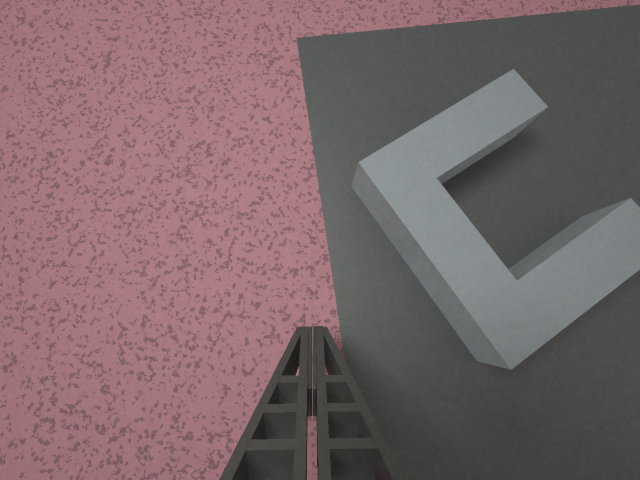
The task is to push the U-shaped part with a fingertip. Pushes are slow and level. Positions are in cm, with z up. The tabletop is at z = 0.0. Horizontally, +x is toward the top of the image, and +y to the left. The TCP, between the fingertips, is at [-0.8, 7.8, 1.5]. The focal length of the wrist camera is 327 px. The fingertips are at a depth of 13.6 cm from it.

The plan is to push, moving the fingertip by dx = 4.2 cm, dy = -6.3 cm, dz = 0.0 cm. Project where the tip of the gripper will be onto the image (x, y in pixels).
[451, 242]

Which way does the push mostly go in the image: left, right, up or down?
right

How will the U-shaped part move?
It slides along with almost no turn.
